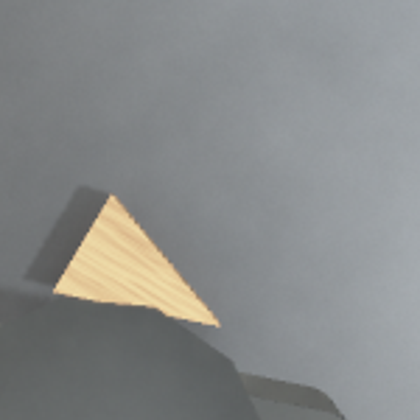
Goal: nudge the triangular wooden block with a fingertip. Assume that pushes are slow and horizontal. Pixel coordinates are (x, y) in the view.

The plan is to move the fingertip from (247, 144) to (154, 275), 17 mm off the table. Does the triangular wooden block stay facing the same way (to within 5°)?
No
